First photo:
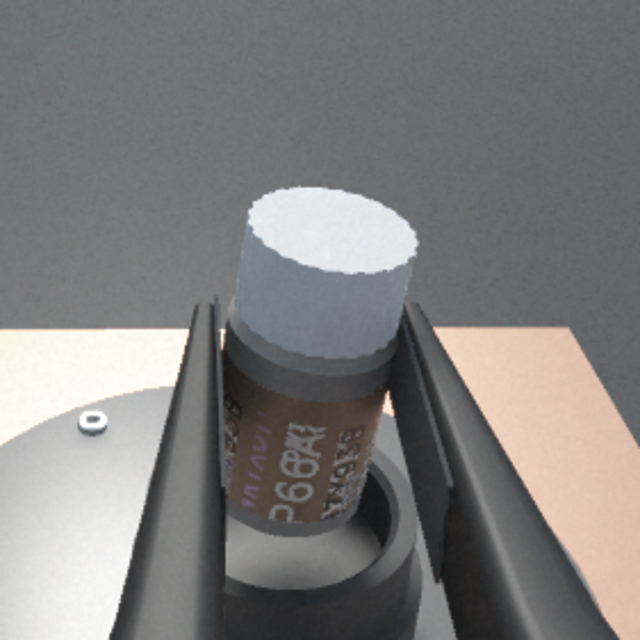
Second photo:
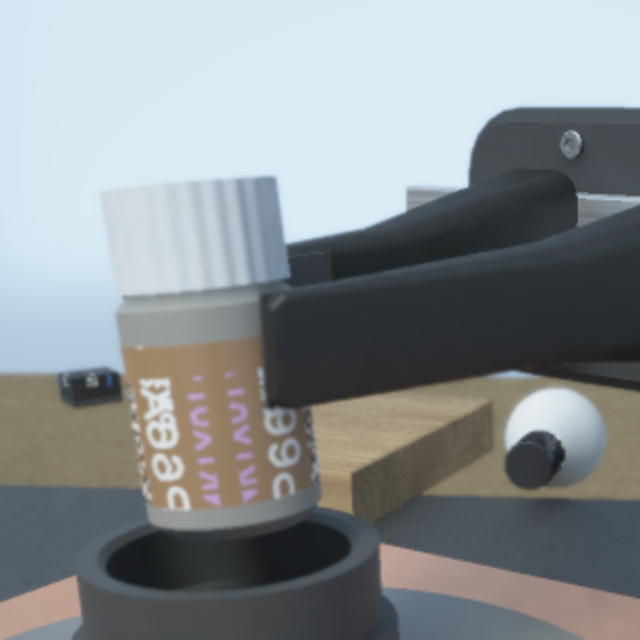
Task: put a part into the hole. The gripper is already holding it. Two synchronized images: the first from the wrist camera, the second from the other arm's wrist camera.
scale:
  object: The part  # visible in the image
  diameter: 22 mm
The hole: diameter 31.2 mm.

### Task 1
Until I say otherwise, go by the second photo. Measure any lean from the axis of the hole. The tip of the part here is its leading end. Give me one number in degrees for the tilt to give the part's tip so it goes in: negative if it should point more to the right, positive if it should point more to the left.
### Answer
+3°

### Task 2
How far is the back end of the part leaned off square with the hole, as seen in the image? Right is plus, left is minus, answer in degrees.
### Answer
-3°

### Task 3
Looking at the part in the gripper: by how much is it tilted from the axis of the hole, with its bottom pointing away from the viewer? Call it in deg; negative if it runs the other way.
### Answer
-4

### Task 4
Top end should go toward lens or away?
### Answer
toward

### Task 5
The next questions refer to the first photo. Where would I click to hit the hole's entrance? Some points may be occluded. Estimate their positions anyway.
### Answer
[281, 499]

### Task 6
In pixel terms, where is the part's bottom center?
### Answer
[279, 489]

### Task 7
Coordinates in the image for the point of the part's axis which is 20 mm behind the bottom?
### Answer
[303, 373]

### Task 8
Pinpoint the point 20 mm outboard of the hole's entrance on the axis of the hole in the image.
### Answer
[291, 385]

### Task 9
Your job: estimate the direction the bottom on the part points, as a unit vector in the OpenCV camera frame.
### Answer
[-0.12, 0.87, 0.48]

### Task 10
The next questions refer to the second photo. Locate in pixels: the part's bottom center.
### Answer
[238, 521]

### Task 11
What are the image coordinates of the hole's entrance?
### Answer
[230, 545]

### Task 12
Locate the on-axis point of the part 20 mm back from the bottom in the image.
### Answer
[216, 366]

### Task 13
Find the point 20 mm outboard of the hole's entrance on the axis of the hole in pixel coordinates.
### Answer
[216, 393]

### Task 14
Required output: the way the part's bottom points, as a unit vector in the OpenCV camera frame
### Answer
[0.09, 0.96, 0.26]

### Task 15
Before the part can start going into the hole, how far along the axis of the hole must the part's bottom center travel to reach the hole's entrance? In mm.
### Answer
3.1 mm

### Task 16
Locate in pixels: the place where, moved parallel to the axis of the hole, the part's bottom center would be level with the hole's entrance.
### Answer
[240, 543]

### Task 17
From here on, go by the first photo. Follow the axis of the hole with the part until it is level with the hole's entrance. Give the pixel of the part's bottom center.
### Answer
[278, 506]

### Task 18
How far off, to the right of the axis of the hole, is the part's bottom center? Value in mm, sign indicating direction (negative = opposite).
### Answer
-0.4

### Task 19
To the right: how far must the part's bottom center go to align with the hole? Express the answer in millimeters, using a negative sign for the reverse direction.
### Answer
0.4
